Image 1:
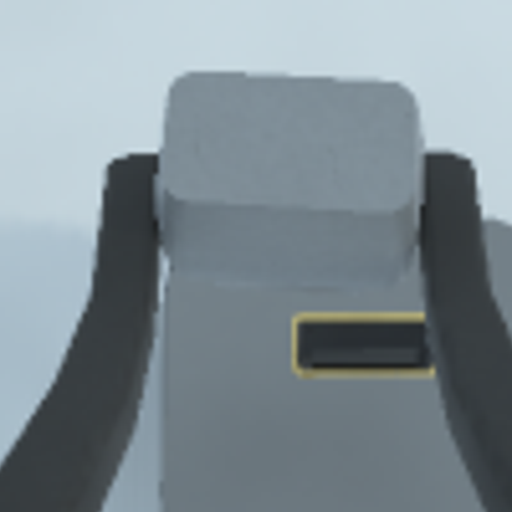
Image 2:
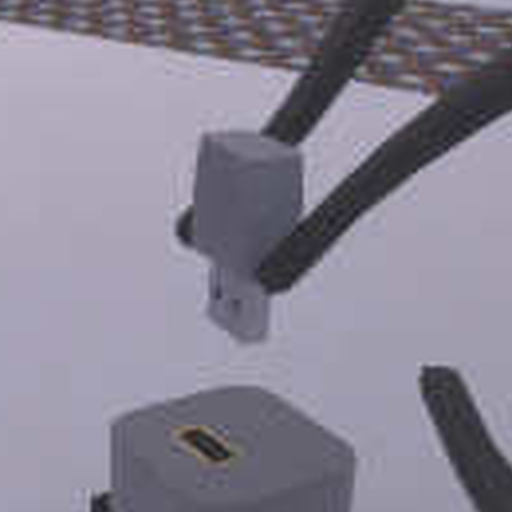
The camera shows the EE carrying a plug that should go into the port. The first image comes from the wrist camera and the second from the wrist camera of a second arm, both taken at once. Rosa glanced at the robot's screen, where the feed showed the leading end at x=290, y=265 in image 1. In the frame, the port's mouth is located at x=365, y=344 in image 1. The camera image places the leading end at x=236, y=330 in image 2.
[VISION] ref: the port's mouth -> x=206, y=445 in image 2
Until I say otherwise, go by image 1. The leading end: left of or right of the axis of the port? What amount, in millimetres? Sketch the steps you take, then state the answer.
Leading end at x=290, y=265, port at x=365, y=344
Gap along the axis ≈ 24.6 mm
Pushed straight in, it lands at x=291, y=348
Its miss has a component of 74.4 px left
Scale that way ≈ 10.96 px/mm
Offset = 74.4 / 10.96 = 6.8 mm
So: Left, 6.8 mm

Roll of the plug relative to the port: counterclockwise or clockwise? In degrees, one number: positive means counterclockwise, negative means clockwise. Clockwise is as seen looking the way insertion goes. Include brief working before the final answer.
Across its leading end, its midline runs from x=216, y=261 to x=364, y=270
Matched to the port, that would run from x=216, y=266 to x=364, y=265
So it's rolled about 4° clockwise
So: -4

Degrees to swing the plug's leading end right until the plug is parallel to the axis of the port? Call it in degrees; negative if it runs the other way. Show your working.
Leading end at x=290, y=265
30 mm back along its center line: x=289, y=142
If it were straight, that would be at x=289, y=129
The difference has a component of 1.3 px right
At about 14.85 px/mm, that's 1.3 / 14.85 = 0.1 mm
Its back end leans asin(0.1 / 30) = 0° that way
So: 0
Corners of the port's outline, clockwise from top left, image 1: x=297, y=319, x=432, y=318, x=434, y=370, x=298, y=370
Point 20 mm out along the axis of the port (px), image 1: x=373, y=278
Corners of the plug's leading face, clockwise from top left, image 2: x=206, y=318, x=230, y=314, x=268, y=342, x=243, y=346
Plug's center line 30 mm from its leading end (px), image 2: x=250, y=146
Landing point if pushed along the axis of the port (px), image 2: x=230, y=462
